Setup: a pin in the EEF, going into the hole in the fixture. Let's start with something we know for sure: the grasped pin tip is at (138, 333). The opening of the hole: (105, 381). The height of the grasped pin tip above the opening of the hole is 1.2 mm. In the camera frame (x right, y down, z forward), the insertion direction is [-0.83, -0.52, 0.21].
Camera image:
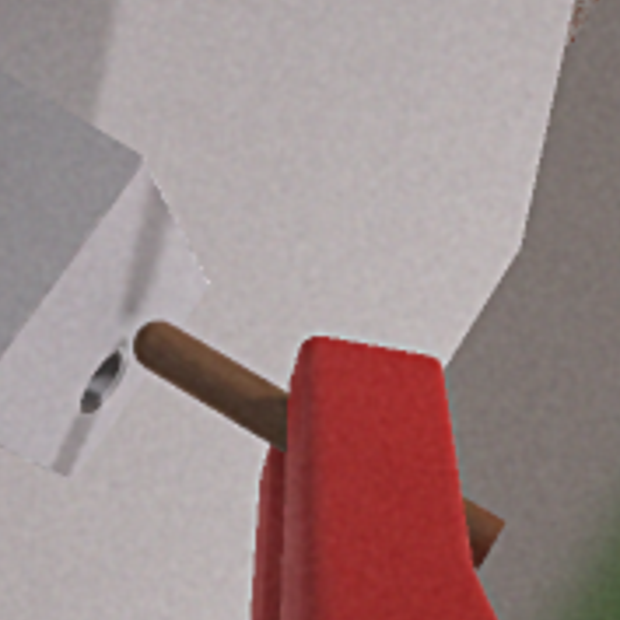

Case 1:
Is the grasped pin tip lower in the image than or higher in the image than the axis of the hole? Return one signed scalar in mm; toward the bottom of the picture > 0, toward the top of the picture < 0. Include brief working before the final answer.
Leading end at (138, 333), hole at (105, 381)
Gap along the axis ≈ 1.2 mm
Pushed straight in, it lands at (129, 328)
Its miss has a component of 57.7 px toward the top of the picture
Scale that way ≈ 8.86 px/mm
Offset = 57.7 / 8.86 = 6.5 mm
=> -6.5
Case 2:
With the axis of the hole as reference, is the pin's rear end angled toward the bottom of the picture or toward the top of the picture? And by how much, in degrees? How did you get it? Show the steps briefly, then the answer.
Leading end at (138, 333)
30 mm back along its center line: (367, 471)
If it were straight, that would be at (363, 478)
The difference has a component of 7.4 px toward the top of the picture
At about 9.46 px/mm, that's 7.4 / 9.46 = 0.8 mm
Its rear end leans asin(0.8 / 30) = 2° that way, so its leading end points toward the bottom of the picture
=> up, 2 degrees
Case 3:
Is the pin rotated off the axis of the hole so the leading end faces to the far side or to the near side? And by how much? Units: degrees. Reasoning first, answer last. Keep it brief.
If it were straight, the pin would be seen about 70° from end-on
It's seen about 68° from end-on
Its rear end leans 70 - 68 = 2° to the near side, so its leading end points to the far side
=> far side, 2 degrees
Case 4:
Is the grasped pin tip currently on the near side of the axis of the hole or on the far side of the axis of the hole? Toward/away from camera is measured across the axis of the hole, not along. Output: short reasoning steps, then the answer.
Leading end at (138, 333), hole at (105, 381)
Gap along the axis ≈ 1.2 mm
Pushed straight in, it lands at (129, 328)
Its miss has a component of 9.7 px to the near side
Scale that way ≈ 3.11 px/mm
Offset = 9.7 / 3.11 = 3.1 mm
=> near side
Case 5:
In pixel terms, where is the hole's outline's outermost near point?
(95, 375)
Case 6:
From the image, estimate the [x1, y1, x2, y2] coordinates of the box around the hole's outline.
[84, 353, 126, 409]
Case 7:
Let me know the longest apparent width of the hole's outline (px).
66 px
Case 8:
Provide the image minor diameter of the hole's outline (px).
23 px
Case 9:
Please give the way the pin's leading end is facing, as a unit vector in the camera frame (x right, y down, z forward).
[-0.84, -0.49, 0.23]
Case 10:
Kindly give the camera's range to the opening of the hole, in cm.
12.4 cm
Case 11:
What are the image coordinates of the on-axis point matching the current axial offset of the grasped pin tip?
(114, 387)
